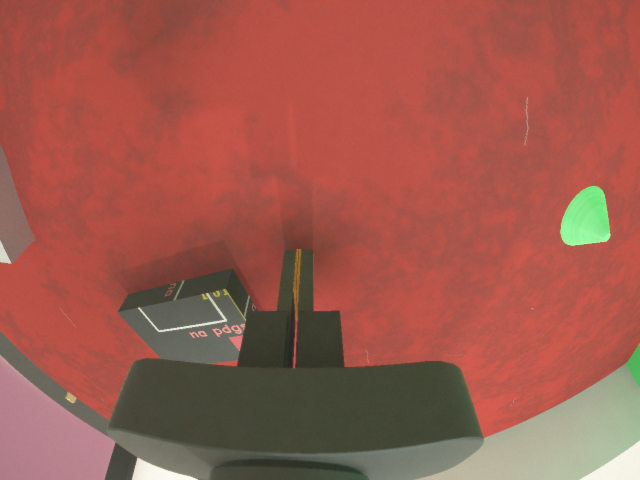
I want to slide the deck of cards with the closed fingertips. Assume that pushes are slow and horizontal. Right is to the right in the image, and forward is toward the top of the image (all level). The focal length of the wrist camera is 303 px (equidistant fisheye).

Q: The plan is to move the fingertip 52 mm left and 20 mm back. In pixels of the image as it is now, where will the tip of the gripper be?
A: (218, 288)

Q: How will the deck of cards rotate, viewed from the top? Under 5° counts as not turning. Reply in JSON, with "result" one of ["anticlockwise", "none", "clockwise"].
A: {"result": "anticlockwise"}

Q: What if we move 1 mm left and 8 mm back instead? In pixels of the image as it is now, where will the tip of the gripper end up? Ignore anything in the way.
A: (298, 275)

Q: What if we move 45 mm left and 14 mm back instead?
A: (226, 282)

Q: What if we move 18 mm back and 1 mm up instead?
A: (300, 289)
